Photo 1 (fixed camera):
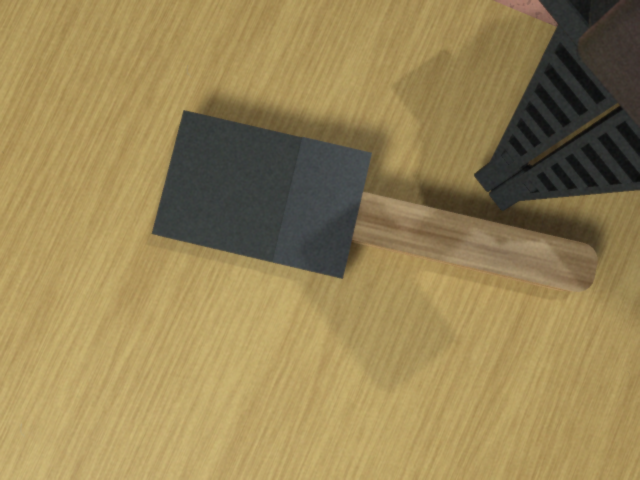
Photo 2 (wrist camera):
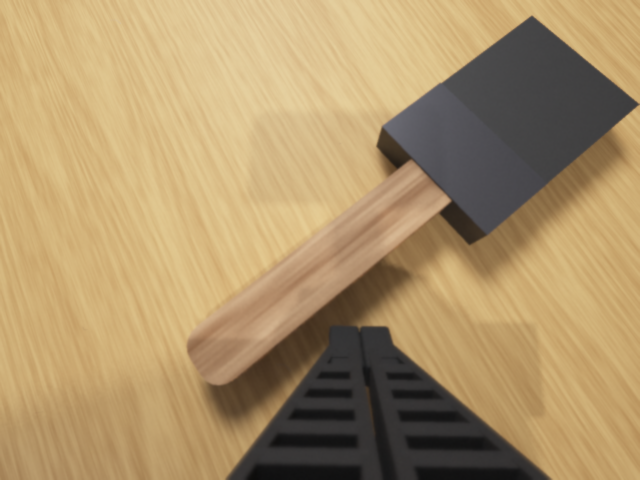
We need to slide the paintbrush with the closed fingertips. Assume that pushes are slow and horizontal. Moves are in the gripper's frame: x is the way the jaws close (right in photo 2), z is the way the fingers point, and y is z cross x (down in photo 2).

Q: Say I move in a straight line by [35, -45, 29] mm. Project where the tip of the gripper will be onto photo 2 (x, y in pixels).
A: [460, 170]

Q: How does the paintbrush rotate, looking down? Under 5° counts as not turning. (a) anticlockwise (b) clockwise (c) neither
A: c
